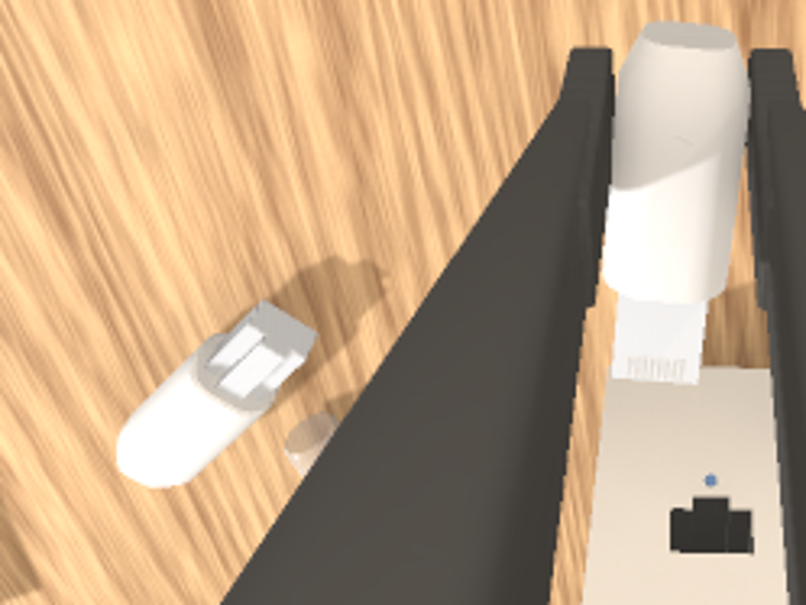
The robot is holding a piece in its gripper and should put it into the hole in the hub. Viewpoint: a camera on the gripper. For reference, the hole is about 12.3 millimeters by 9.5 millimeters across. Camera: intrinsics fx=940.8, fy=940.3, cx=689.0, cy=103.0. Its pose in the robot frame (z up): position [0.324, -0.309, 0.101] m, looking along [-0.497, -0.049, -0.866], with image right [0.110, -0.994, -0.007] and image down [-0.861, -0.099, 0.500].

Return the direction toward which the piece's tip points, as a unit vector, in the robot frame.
[-0.99, -0.01, 0.14]
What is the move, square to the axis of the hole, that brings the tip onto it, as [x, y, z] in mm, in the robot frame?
[0.7, -8.8, 4.5]
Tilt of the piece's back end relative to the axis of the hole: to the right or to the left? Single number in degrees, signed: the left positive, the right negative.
-4
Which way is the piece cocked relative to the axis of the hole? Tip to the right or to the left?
left
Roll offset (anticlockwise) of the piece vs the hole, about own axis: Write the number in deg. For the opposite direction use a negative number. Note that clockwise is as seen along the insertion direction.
0
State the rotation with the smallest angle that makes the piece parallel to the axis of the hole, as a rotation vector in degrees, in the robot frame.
[1, -8, 4]
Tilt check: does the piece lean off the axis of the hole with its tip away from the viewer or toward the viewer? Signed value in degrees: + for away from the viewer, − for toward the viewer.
-8
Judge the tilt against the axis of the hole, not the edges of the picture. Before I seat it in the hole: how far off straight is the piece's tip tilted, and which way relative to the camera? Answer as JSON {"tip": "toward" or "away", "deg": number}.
{"tip": "toward", "deg": 8}
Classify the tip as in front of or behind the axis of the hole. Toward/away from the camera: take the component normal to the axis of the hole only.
behind
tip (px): (655, 366)
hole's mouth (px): (711, 530)
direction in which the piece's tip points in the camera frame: [-0.10, 0.92, 0.37]
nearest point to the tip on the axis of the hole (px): (720, 393)
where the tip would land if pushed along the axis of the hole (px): (653, 503)
